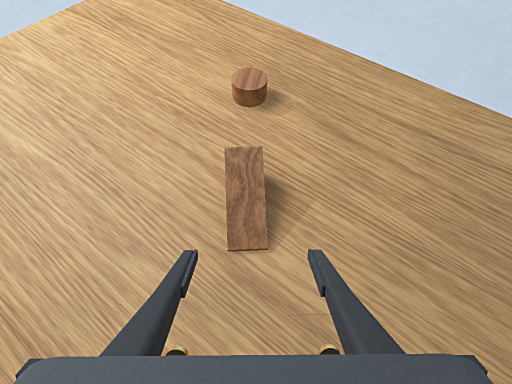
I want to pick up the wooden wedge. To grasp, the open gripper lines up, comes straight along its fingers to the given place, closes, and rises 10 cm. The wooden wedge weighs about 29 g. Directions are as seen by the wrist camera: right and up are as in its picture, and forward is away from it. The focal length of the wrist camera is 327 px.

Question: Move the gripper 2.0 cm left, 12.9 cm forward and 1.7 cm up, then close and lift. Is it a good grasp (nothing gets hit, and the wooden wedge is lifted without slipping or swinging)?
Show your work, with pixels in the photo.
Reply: Open fingertips: (201, 206) and (261, 206)
Their height above the table: -0.3 cm
Way in: a finger hits the wooden wedge at (262, 219).
Answer: No.

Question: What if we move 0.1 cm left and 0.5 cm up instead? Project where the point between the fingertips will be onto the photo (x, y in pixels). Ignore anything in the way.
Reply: (251, 243)
